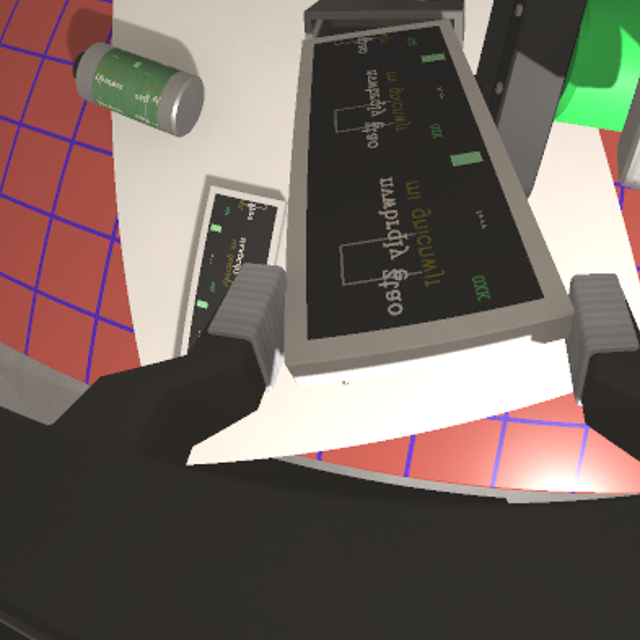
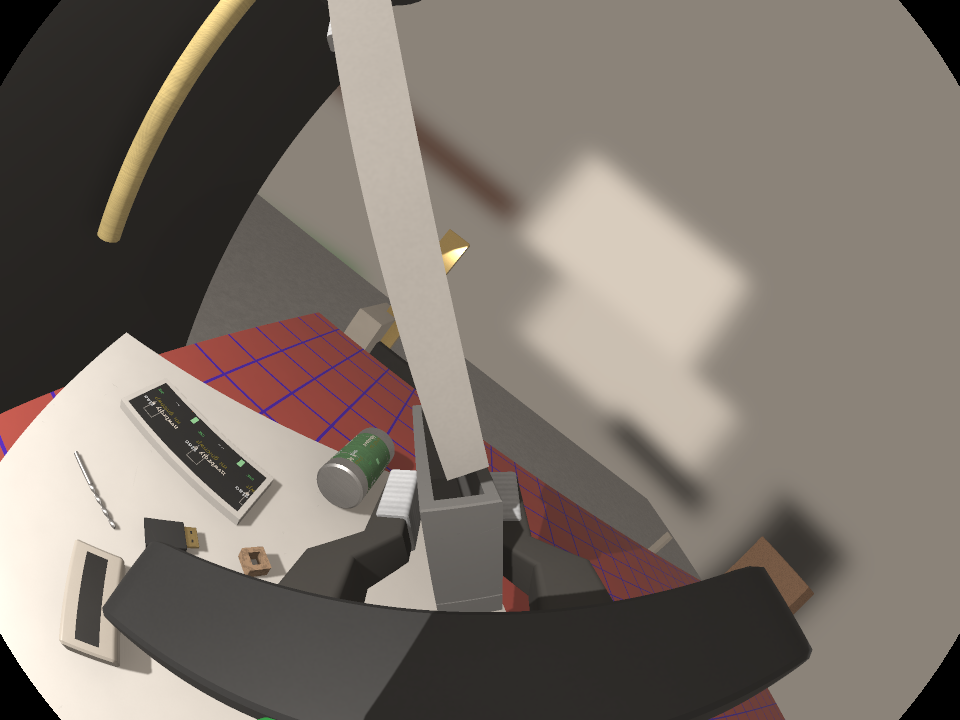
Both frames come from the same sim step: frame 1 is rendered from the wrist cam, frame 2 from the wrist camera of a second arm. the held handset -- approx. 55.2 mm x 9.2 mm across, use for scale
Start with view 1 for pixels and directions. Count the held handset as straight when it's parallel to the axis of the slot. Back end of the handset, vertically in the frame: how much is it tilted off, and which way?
11°, down
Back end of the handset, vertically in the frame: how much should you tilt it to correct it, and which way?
11°, up
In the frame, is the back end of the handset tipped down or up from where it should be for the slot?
down
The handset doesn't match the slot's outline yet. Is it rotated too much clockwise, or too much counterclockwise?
It's rotated too much counterclockwise.
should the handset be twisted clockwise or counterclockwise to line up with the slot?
clockwise
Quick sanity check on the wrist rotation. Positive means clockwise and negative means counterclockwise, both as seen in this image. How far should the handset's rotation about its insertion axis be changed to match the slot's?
4°
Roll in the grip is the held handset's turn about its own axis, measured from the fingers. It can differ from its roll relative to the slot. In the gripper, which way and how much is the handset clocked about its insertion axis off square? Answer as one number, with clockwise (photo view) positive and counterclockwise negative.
-3°
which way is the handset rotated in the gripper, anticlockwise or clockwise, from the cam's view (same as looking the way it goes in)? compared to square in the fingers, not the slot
anticlockwise
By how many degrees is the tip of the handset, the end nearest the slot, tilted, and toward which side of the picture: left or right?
13° to the left
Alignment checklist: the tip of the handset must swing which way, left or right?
right
